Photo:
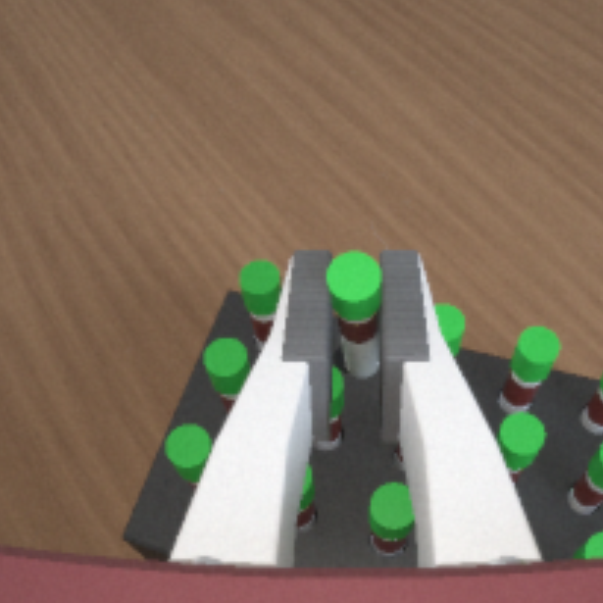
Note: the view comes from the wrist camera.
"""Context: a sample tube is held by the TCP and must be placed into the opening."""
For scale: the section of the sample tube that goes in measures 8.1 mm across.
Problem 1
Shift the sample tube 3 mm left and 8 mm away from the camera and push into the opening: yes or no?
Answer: No. Swing the sample tube's rear end 2° right and 10° away from the camera, pivoting on its lower end. Then make that move, and push it straight in.
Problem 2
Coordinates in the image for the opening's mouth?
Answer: (350, 358)
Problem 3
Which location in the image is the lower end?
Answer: (362, 363)
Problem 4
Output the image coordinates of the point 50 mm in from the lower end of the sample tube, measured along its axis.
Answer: (354, 280)
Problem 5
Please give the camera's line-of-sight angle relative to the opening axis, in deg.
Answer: 28°
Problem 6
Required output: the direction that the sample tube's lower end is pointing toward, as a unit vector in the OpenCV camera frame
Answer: [0.04, 0.44, 0.90]
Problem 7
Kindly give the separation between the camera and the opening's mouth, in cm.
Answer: 19.7 cm
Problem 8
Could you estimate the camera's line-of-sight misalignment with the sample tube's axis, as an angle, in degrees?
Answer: 17°
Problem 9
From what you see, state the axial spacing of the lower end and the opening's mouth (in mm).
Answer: 13 mm
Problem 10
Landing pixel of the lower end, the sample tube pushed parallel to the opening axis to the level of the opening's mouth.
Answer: (361, 385)
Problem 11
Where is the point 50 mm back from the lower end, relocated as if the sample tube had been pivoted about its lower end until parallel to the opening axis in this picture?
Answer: (364, 239)
